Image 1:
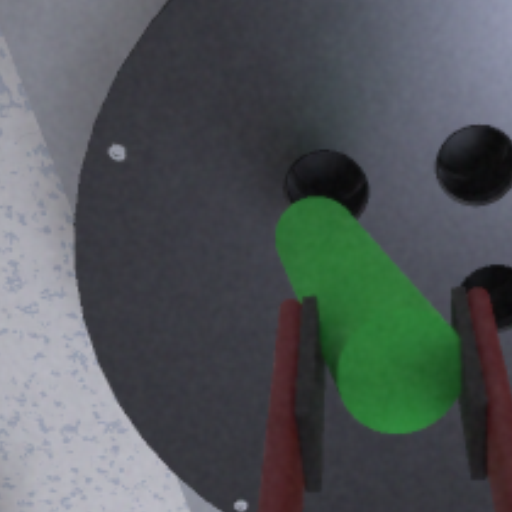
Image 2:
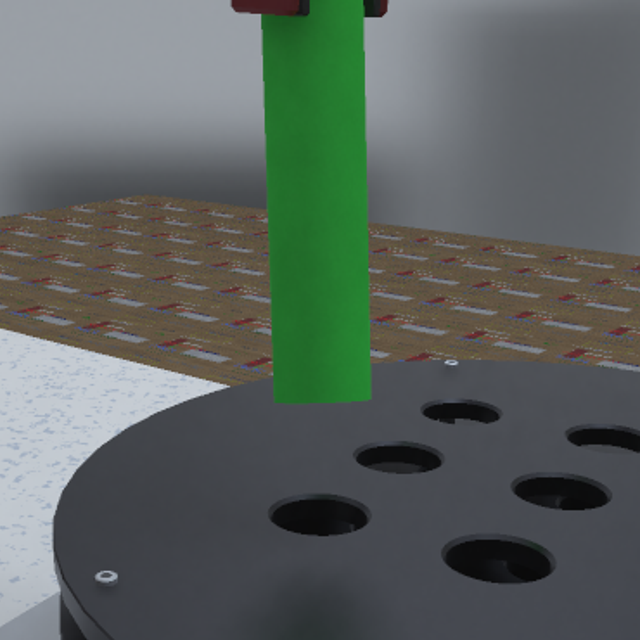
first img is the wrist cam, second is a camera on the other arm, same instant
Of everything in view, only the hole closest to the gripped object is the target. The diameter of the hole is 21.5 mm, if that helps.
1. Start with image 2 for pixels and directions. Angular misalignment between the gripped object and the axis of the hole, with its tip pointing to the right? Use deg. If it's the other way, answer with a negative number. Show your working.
Tip at (322,400)
50 mm back along its center line: (316,156)
If it were straight, that would be at (329,154)
The difference has a component of 13.3 px to the left
At about 5.01 px/mm, that's 13.3 / 5.01 = 2.7 mm
Its back end leans asin(2.7 / 50) = 3° that way, so its tip points to the right
So: 3
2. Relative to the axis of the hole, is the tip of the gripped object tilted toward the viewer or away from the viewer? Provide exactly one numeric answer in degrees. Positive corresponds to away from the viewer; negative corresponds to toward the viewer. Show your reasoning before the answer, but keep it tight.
If it were straight, the gripped object would be seen about 72° from end-on
It's seen about 87° from end-on
Its back end leans 87 - 72 = 15° away from the viewer, so its tip points toward the viewer
So: -15
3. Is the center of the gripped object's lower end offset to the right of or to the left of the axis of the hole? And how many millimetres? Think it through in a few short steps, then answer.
Tip at (322,400), hole at (319,513)
Gap along the axis ≈ 27.4 mm
Pushed straight in, it lands at (319,518)
Its miss has a component of 0.2 px to the left
Scale that way ≈ 4.46 px/mm
Offset = 0.2 / 4.46 = 0.0 mm
So: 0.0 mm
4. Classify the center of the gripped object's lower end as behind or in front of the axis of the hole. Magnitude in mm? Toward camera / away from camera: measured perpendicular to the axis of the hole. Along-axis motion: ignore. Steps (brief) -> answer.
Image 2: tip at (322,400), hole at (319,513)
Image 1: tip at (316,238), hole at (326,191)
Let g be the gap along the axis, d the offset away from image 2's camera, and s the offset to the right in image 2
s ≈ 0.0 mm
In image 2 it looks 24.1 mm out along the axis: 0.91 g + 0.41 d = 24.1
In image 1 it looks 11.7 mm out along the axis: 0.37 g - 0.63 d + 0.68 s = 11.7
Solving: g = 27.6 mm, d = -2.4 mm
So: 2.4 mm in front
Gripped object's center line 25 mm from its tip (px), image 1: (332,262)
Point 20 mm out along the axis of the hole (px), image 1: (324,220)
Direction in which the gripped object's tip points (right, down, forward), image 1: [-0.28, -0.35, 0.89]
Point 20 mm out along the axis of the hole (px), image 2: (321,429)
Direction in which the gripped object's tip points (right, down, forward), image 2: [0.04, 0.99, 0.15]
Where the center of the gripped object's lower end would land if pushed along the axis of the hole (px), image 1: (319,196)
